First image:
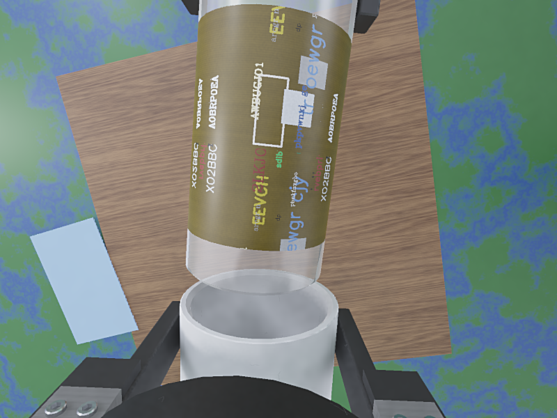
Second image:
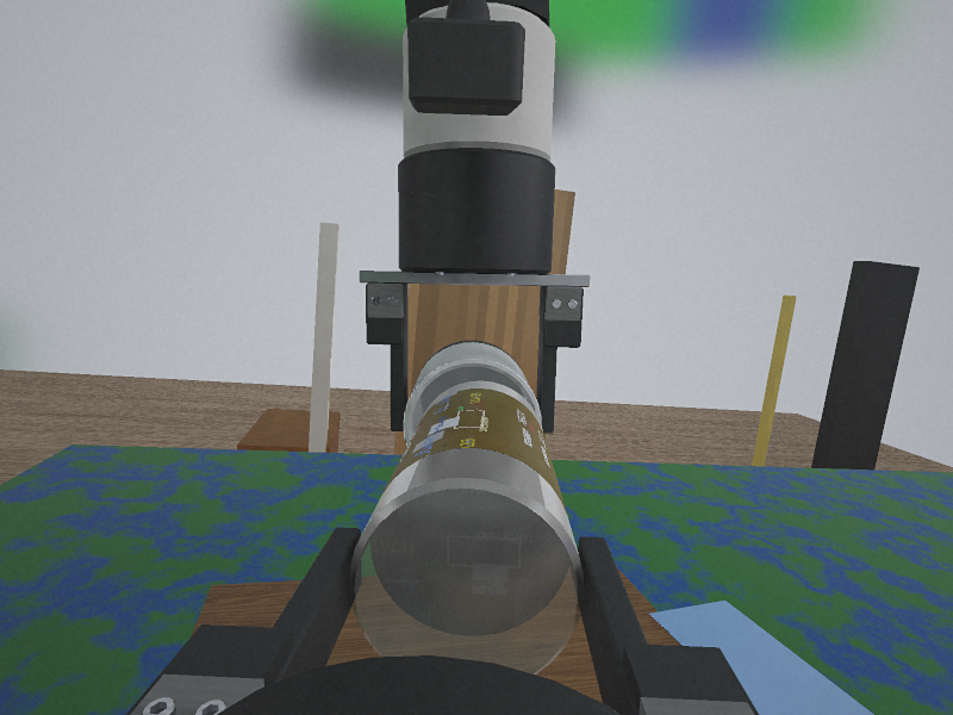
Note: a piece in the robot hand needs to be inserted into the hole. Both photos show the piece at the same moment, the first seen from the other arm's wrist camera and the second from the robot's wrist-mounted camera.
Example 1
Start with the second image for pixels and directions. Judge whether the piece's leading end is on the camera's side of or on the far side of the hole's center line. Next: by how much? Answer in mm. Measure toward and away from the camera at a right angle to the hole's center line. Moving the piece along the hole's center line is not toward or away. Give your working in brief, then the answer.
The second image: leading end at (480, 441), hole at (472, 426)
The first image: leading end at (254, 266), hole at (260, 296)
Let g be the gap along the axis, d the offset away from the second image's camera, and s the offset to the right in the second image
s ≈ 3.4 mm
In the second image it looks 7.1 mm out along the axis: 0.3 g + 0.95 d - 0.02 s = 7.1
In the first image it looks 13.2 mm out along the axis: 0.9 g + 0.44 d - 0.01 s = 13.2
Solving: g = 13.0 mm, d = 3.4 mm
So: Far side, 3.4 mm
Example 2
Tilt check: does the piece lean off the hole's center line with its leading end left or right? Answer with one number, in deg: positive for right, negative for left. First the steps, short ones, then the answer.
Leading end at (480, 441)
50 mm back along its center line: (476, 482)
If it were straight, that would be at (483, 483)
The difference has a component of 7.4 px left
At about 2.56 px/mm, that's 7.4 / 2.56 = 2.9 mm
Its back end leans asin(2.9 / 50) = 3° that way, so its leading end points right
So: +3
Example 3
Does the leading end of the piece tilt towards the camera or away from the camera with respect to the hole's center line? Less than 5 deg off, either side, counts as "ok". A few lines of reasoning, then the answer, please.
If it were straight, the piece would be seen about 19° from end-on
It's seen about 19° from end-on
Its back end leans 19 - 19 = 0°
So: ok
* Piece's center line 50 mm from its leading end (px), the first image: (264, 157)
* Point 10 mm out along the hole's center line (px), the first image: (261, 276)
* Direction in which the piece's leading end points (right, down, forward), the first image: [-0.10, 0.98, 0.18]
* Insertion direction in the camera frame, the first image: [-0.05, 0.98, 0.17]
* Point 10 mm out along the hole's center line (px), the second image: (472, 433)
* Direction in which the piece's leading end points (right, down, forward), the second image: [0.04, -0.16, 0.99]
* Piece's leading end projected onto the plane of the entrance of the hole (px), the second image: (479, 432)
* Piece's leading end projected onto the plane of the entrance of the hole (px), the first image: (253, 293)
